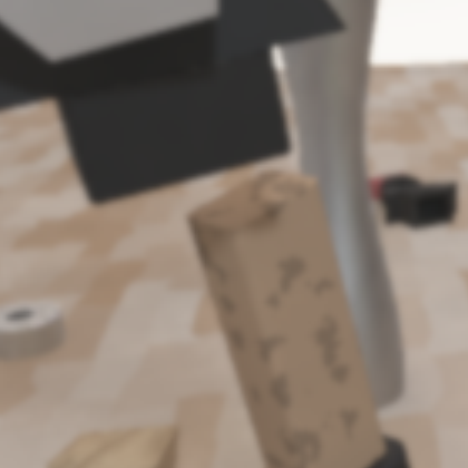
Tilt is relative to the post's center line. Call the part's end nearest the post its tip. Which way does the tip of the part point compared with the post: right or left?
Left
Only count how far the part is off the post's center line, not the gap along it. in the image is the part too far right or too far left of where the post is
too far left
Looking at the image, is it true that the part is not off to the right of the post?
Yes
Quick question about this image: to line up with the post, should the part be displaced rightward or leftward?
It should be displaced rightward.
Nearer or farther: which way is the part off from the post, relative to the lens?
Nearer
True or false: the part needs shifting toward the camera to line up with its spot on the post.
False
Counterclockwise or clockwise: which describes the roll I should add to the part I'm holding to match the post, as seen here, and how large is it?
Counterclockwise, 26°.
